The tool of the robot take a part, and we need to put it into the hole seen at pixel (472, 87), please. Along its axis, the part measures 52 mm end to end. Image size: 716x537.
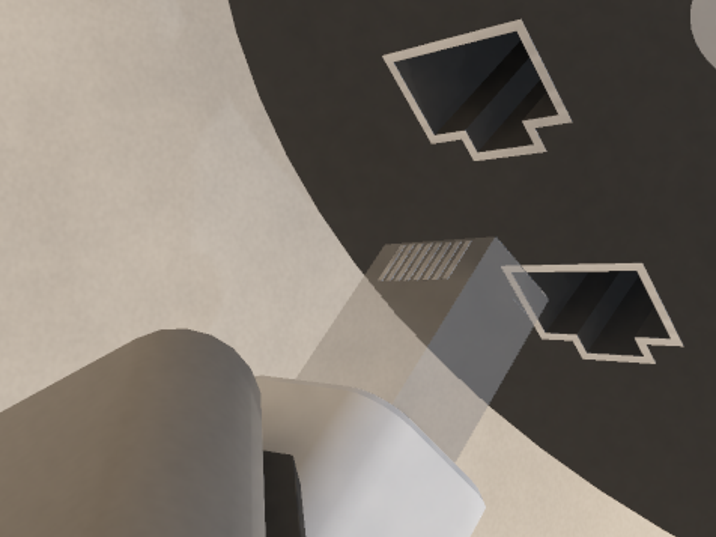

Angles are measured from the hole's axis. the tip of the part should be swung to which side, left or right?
right

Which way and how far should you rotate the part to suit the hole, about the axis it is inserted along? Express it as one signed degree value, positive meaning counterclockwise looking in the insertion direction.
-4°

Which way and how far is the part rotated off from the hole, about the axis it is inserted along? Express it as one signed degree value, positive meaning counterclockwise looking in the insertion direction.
+4°

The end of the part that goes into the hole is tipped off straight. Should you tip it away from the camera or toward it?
away

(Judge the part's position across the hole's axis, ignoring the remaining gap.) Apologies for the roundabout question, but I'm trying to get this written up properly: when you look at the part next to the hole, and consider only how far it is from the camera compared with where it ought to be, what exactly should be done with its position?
Move it closer to the camera

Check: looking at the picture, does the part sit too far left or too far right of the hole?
Too far right

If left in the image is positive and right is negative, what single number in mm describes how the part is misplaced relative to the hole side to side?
-8.3 mm
